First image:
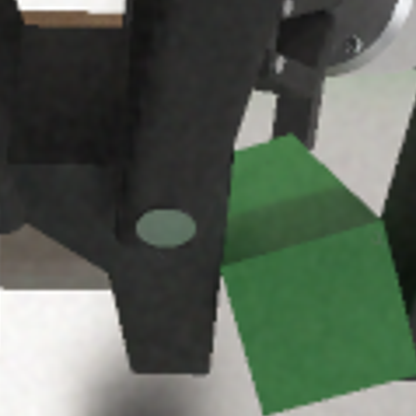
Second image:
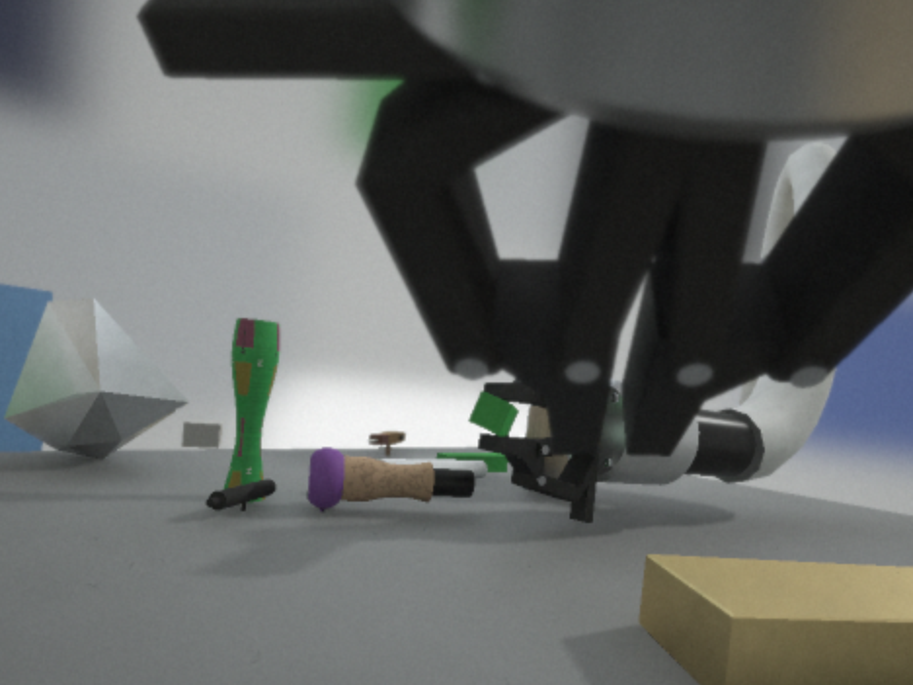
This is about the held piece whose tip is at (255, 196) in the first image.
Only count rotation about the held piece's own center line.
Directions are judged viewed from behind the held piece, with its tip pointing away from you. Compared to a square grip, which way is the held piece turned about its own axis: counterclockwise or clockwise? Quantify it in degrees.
Counterclockwise, 18.2°

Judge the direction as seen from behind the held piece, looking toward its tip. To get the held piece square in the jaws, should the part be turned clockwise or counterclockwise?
Clockwise

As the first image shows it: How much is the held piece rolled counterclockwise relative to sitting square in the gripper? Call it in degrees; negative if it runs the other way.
+18.2

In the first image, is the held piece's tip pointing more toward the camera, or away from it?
Away
